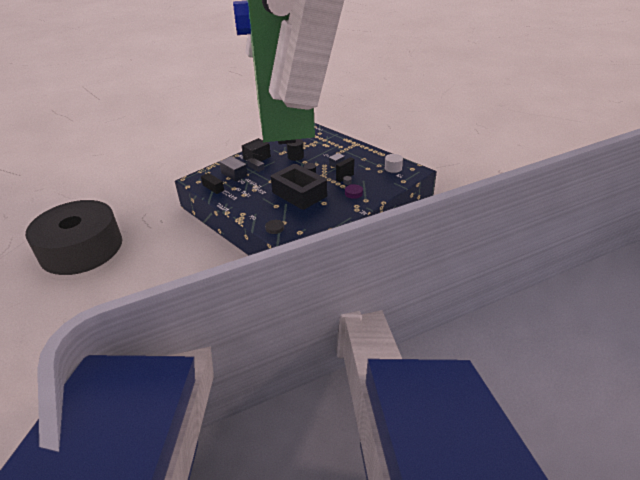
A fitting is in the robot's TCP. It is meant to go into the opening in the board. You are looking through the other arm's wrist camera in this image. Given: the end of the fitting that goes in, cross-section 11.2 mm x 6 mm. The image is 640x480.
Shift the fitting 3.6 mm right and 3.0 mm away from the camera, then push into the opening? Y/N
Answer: No. Twist the fitting 35° counterclockwise, as seen from its top. Then make that move, and slide it straight in.

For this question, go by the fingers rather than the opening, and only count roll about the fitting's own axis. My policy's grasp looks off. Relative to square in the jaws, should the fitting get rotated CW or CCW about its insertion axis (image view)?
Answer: CCW

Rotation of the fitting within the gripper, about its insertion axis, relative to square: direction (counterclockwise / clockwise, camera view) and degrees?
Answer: clockwise, 8°

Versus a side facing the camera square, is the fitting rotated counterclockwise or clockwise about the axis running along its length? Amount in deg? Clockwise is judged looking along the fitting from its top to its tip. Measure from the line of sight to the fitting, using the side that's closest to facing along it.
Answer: 4° counterclockwise

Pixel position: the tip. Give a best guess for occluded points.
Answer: (285, 136)

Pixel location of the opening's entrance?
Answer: (298, 177)

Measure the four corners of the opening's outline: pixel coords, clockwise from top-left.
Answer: (279, 175), (294, 168), (317, 179), (302, 187)

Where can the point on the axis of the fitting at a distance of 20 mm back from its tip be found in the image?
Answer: (281, 80)

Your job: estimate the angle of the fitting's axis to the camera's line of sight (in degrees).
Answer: 64

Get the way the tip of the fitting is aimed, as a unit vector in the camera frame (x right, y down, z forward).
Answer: [0.04, 0.77, 0.63]

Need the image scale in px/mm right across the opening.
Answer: 2.6

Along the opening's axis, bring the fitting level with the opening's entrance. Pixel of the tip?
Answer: (289, 182)

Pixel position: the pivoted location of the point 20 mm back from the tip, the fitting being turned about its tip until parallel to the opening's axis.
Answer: (280, 79)
